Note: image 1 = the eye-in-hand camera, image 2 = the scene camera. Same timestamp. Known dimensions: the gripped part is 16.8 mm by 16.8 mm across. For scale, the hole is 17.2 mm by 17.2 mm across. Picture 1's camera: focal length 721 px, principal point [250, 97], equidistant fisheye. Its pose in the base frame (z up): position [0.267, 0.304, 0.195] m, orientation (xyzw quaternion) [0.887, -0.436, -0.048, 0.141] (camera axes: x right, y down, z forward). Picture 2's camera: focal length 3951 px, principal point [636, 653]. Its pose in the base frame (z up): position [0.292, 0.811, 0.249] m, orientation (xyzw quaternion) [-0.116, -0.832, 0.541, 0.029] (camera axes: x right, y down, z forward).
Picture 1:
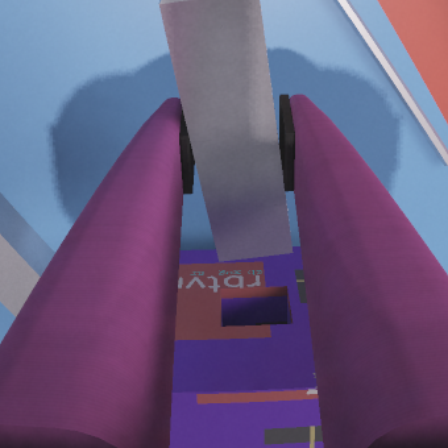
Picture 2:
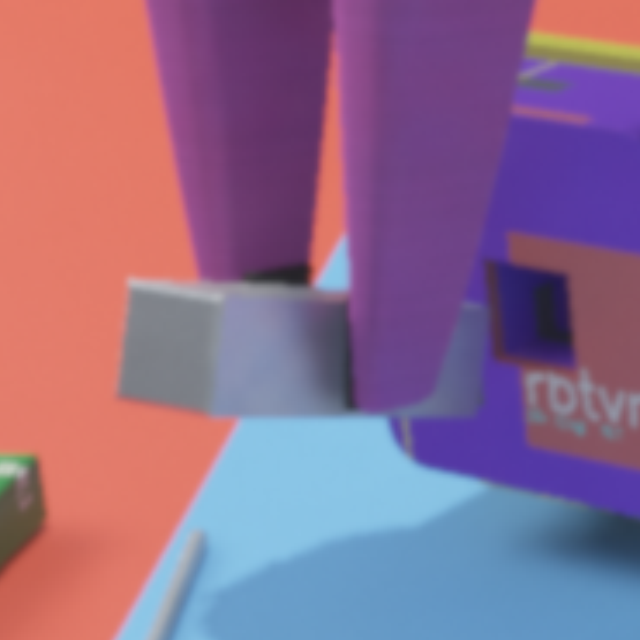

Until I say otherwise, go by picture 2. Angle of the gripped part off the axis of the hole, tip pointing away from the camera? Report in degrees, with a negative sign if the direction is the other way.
16
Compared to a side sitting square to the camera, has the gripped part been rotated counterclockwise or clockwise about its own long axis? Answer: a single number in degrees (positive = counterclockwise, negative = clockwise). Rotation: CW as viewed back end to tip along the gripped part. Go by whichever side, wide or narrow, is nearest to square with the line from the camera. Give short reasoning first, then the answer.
Across its tip, its midline runs from [433, 403] to [446, 304]
Square to the camera, that would run from [439, 403] to [440, 304]
So it's rolled about 7° clockwise
Answer: -7
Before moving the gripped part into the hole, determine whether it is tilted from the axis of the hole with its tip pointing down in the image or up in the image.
down
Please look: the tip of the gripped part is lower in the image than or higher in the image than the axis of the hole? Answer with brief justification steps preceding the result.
Tip at [440, 354], hole at [530, 317]
Gap along the axis ≈ 21.4 mm
Pushed straight in, it lands at [528, 310]
Its miss has a component of 7.1 px up in the image
Scale that way ≈ 6.45 px/mm
Offset = 7.1 / 6.45 = 1.1 mm
Answer: higher
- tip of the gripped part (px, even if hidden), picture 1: [254, 232]
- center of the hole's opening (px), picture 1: [255, 305]
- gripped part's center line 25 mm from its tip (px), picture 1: [240, 154]
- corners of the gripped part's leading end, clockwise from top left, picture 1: [221, 213], [283, 205], [289, 252], [223, 260]
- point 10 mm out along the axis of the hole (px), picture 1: [254, 271]
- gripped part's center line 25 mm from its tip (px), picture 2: [346, 352]
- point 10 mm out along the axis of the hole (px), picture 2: [489, 338]
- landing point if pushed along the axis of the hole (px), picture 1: [256, 308]
